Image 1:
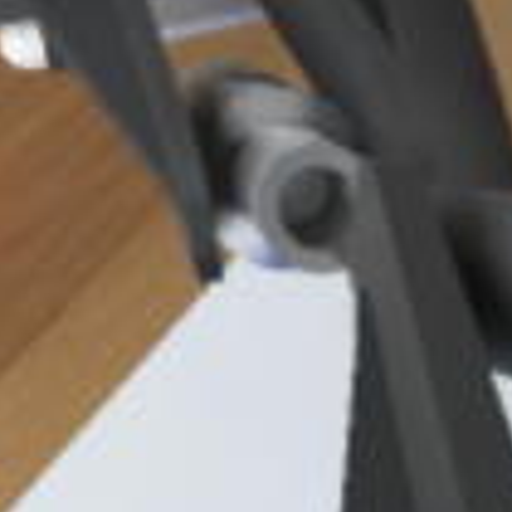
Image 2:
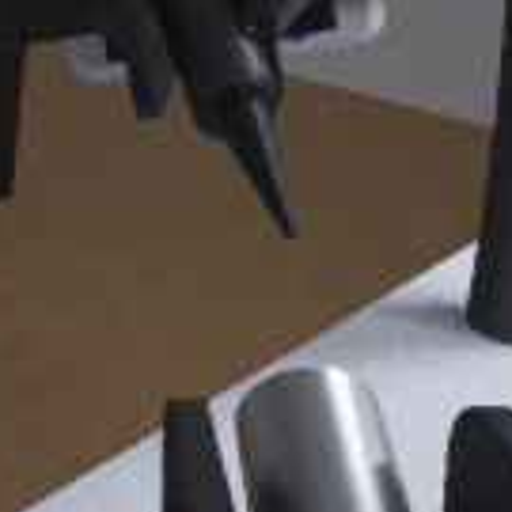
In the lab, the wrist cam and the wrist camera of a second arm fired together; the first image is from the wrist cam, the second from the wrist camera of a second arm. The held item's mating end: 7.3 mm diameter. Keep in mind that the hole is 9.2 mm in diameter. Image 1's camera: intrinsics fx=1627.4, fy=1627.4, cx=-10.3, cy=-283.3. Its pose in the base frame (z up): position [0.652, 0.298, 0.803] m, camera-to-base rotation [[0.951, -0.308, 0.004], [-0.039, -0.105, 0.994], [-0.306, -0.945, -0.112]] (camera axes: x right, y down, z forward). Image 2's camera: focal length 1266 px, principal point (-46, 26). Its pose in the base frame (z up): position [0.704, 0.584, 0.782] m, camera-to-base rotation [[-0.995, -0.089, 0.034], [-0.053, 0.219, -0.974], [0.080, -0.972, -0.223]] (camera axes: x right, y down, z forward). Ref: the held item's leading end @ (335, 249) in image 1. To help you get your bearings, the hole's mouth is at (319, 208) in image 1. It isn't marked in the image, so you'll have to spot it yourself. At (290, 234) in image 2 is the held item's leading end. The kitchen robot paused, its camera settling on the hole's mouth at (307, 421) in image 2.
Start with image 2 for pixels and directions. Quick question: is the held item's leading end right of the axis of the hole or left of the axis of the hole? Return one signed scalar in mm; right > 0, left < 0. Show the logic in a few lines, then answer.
Leading end at (290, 234), hole at (307, 421)
Gap along the axis ≈ 28.3 mm
Pushed straight in, it lands at (336, 418)
Its miss has a component of 29.1 px right
Scale that way ≈ 10.57 px/mm
Offset = 29.1 / 10.57 = 2.8 mm
Answer: 2.8

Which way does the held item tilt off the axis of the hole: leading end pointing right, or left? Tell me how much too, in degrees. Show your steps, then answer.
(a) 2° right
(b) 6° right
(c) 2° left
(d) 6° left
Leading end at (290, 234)
30 mm back along its center line: (227, 84)
If it were straight, that would be at (255, 97)
The difference has a component of 24.5 px left
At about 7.49 px/mm, that's 24.5 / 7.49 = 3.3 mm
Its tail end leans asin(3.3 / 30) = 6° that way, so its leading end points right
Answer: b

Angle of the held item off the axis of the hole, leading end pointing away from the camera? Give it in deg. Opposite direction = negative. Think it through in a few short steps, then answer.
Leading end at (290, 234)
30 mm back along its center line: (227, 84)
If it were straight, that would be at (255, 97)
The difference has a component of 19.7 px towards the camera
At about 6.2 px/mm, that's 19.7 / 6.2 = 3.2 mm
Its tail end leans asin(3.2 / 30) = 6° that way, so its leading end points away from the camera
Answer: 6
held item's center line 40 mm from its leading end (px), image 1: (489, 278)
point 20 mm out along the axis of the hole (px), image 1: (350, 235)
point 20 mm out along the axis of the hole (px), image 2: (277, 284)
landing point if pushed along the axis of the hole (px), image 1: (294, 209)

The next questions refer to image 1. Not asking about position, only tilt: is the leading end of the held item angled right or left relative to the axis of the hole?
left

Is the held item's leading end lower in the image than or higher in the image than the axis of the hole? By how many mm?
lower, 0.1 mm
